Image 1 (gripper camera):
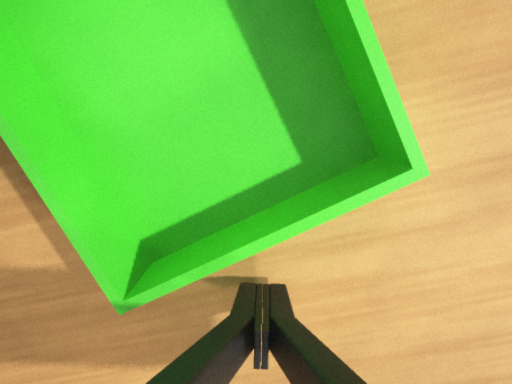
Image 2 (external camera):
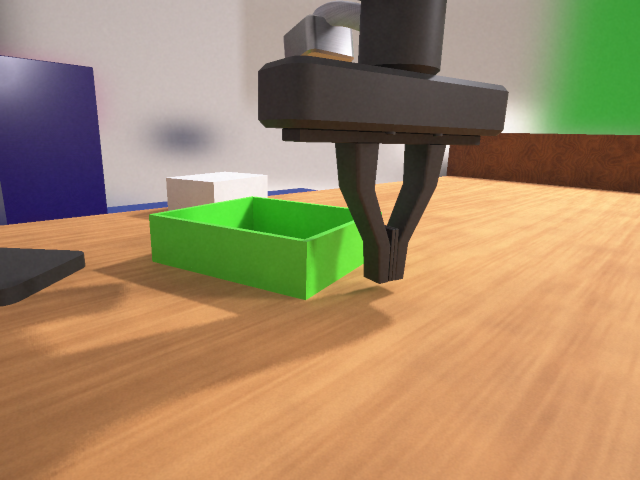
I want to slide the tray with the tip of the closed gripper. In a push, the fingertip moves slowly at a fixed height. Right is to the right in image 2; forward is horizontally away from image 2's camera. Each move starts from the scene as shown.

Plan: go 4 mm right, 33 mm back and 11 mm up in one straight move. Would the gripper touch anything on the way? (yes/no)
no

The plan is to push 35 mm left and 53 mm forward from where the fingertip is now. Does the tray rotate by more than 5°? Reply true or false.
true

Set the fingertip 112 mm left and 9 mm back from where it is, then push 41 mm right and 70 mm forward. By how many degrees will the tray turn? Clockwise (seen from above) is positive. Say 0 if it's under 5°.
0

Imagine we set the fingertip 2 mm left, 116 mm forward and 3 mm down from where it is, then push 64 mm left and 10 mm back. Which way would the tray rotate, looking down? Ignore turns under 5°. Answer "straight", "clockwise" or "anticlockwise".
anticlockwise

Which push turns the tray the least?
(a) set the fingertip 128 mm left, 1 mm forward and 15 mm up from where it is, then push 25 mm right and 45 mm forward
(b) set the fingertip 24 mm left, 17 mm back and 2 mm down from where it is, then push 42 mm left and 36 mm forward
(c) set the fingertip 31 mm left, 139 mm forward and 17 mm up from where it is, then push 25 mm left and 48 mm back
(c)

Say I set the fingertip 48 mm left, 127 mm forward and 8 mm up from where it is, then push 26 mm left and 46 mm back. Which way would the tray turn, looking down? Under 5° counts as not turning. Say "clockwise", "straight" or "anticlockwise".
anticlockwise

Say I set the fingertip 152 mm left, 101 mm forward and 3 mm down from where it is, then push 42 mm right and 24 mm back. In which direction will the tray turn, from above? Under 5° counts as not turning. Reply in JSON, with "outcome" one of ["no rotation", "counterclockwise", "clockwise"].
{"outcome": "no rotation"}

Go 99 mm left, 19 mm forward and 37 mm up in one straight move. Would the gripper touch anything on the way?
Yes.

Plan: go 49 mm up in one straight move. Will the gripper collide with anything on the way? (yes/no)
no
